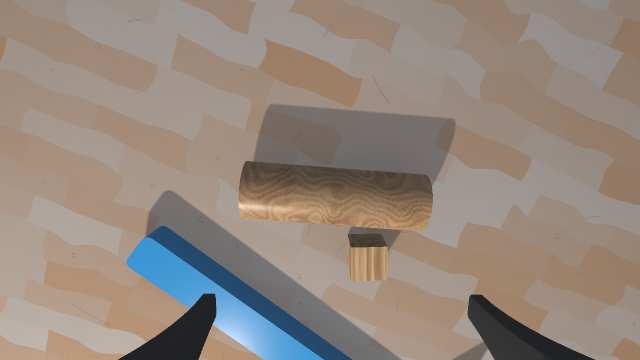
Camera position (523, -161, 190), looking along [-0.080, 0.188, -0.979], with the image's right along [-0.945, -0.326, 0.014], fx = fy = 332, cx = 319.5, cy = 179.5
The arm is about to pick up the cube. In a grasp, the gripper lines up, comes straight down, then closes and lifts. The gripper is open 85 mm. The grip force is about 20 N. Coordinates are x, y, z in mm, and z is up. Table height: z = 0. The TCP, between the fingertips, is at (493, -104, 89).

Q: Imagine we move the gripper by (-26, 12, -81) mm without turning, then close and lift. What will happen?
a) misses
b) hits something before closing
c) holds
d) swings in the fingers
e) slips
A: c
